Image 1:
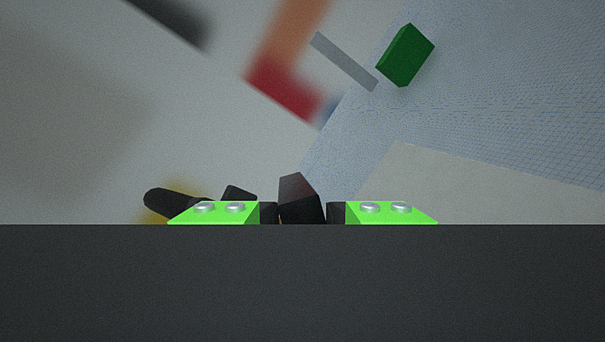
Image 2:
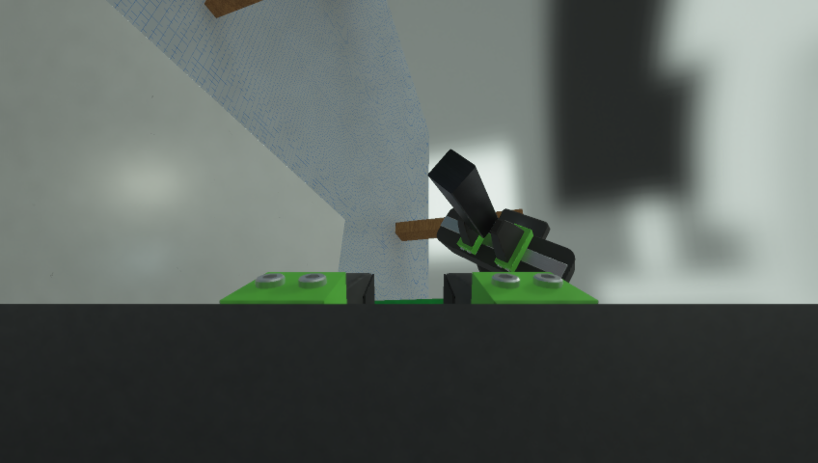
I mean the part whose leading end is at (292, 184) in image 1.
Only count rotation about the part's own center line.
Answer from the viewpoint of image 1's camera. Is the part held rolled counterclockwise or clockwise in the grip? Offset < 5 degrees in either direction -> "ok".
counterclockwise
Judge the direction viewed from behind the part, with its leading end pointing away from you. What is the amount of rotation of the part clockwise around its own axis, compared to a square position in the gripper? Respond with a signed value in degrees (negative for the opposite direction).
-15.4
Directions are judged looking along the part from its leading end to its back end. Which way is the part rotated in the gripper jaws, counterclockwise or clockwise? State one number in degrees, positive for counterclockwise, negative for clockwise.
-15.4
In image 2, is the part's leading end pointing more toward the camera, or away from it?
toward
